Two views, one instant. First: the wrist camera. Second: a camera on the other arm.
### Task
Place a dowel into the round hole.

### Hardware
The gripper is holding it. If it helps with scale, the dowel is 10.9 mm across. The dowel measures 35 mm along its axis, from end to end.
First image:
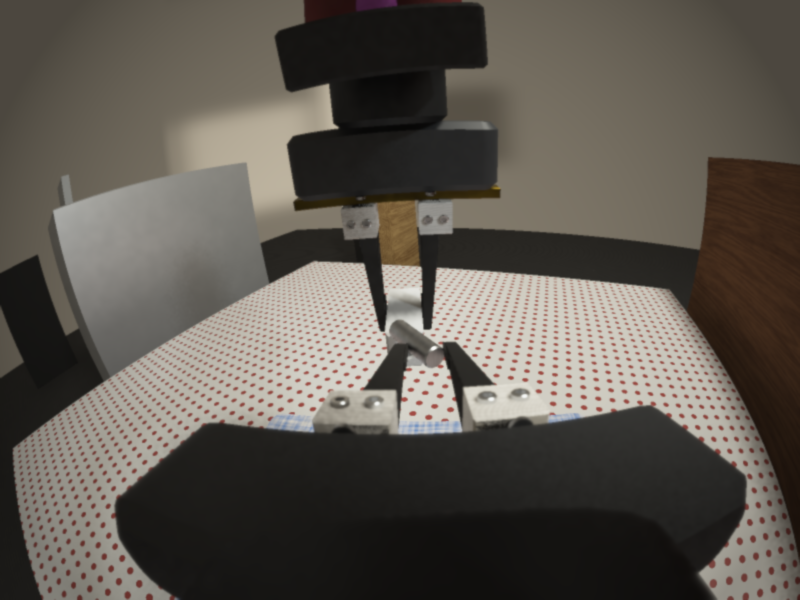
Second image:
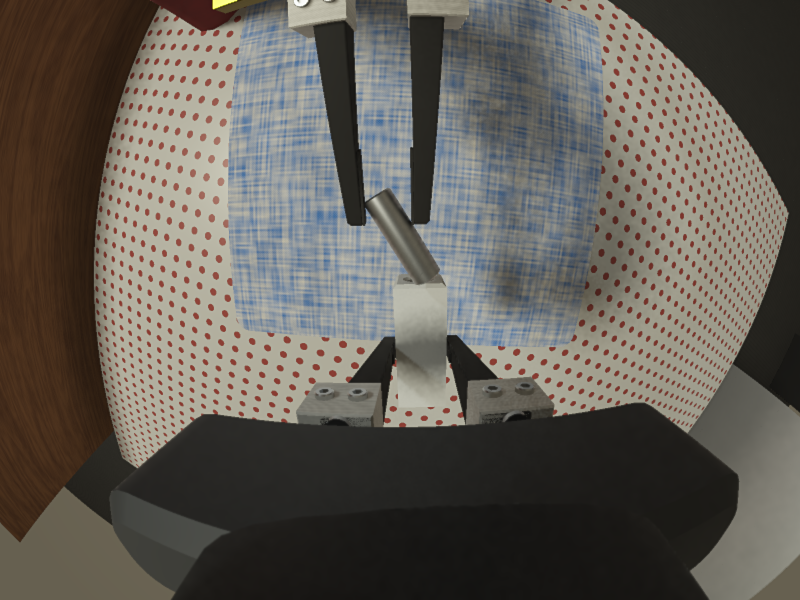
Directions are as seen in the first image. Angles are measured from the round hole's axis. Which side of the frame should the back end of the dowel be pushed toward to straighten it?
Left
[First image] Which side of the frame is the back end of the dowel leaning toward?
Right
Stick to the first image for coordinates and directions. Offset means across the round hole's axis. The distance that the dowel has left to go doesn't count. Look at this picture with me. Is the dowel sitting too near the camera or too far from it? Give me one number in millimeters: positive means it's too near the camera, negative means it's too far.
+17.0 mm
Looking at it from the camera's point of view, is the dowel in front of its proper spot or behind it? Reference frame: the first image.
front
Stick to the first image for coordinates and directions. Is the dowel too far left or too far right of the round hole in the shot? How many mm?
Left, 4.4 mm
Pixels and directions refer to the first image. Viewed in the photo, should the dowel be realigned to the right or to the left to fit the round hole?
Right
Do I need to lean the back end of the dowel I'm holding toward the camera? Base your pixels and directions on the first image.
No.
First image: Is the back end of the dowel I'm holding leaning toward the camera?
Yes.
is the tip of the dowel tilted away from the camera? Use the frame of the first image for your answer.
yes
